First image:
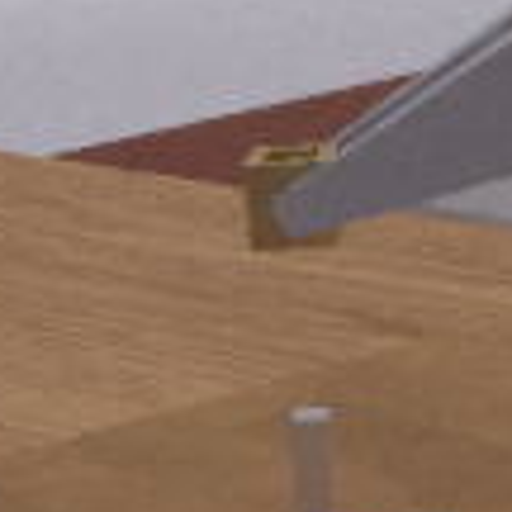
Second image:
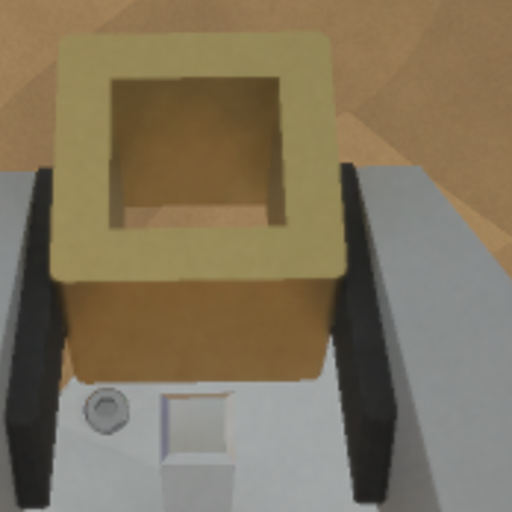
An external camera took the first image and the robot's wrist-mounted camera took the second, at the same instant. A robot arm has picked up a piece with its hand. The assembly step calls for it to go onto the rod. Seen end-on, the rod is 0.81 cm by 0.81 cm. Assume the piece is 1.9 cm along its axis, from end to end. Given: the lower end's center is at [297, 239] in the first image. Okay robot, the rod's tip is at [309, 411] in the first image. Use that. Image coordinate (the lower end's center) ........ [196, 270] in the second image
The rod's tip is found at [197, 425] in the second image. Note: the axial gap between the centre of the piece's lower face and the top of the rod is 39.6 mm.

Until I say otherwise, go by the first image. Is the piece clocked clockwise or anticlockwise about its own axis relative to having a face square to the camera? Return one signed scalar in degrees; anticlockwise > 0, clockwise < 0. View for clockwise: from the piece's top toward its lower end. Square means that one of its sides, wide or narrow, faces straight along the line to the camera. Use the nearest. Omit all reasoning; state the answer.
-7
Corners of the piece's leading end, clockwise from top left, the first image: [259, 232], [345, 227], [337, 247], [248, 252]
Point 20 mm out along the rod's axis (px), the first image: [303, 325]
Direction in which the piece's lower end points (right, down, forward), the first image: [0.06, 0.99, 0.13]
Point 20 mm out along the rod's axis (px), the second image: [196, 358]
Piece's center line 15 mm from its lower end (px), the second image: [196, 181]
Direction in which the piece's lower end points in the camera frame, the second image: [0.00, 0.46, 0.89]
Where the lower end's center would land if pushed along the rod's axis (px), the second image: [197, 425]
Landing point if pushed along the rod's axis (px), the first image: [309, 411]
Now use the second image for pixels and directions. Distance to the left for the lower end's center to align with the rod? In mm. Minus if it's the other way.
0
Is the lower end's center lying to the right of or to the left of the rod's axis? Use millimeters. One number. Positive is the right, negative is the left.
0
